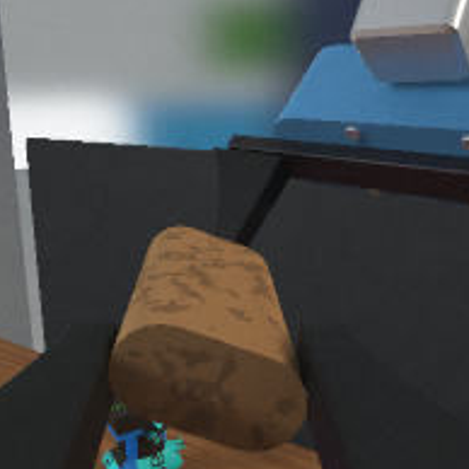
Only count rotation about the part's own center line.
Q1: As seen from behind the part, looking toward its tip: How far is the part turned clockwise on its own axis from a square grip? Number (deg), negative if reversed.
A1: 19
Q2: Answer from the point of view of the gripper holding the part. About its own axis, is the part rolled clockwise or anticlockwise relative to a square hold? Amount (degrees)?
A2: Clockwise, 19°
